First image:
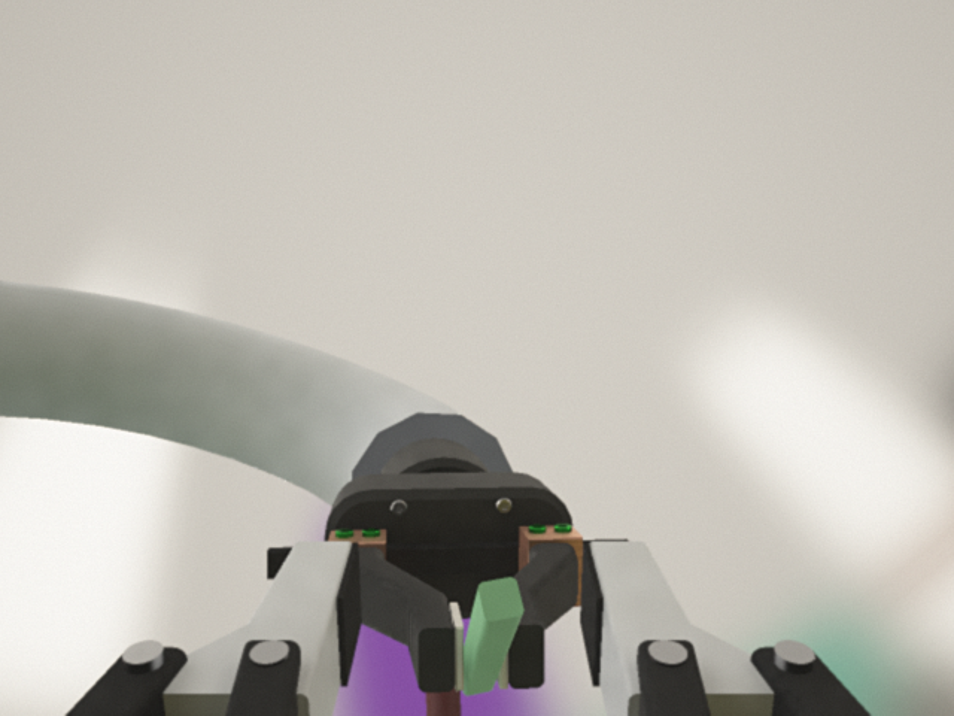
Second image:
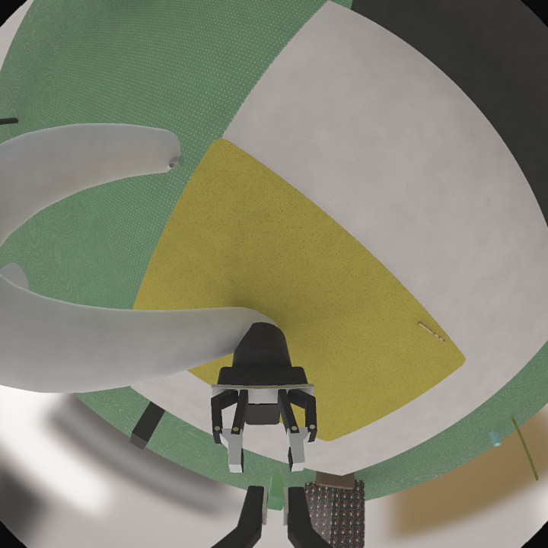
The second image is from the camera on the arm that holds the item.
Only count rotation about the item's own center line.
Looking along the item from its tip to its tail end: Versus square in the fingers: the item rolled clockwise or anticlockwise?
anticlockwise
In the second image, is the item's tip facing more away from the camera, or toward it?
away
